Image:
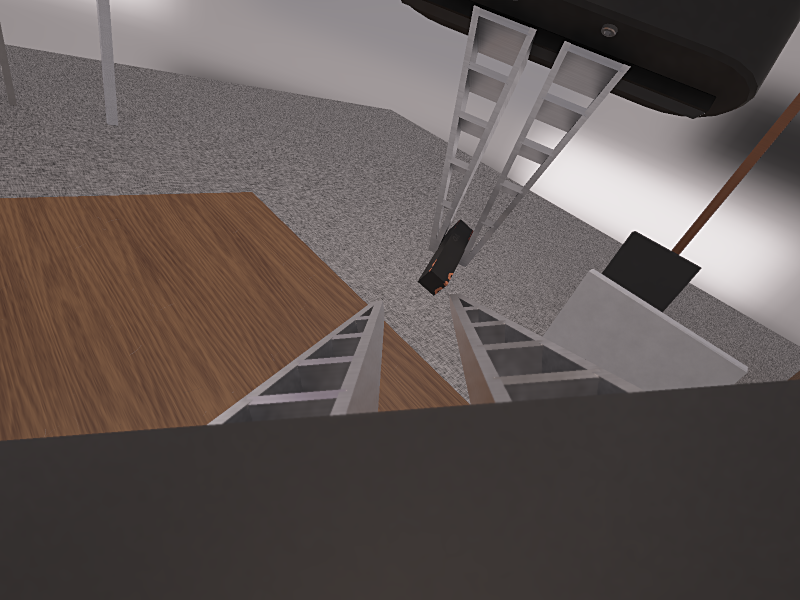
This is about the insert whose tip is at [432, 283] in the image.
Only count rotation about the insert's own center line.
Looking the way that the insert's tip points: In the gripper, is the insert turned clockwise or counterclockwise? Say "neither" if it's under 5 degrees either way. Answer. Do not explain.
counterclockwise
